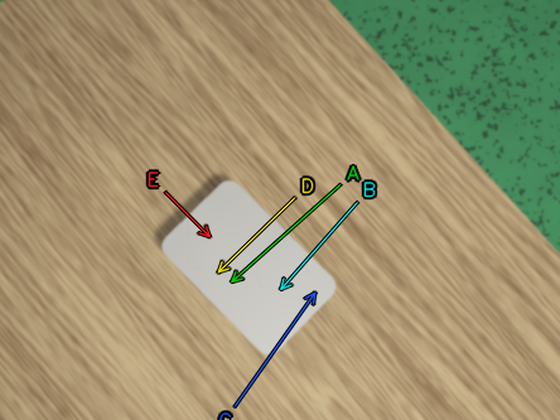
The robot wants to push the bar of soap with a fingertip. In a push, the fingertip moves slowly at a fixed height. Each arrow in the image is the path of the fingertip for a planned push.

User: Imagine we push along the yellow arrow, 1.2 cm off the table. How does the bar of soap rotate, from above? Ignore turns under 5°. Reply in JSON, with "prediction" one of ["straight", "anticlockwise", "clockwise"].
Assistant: {"prediction": "anticlockwise"}
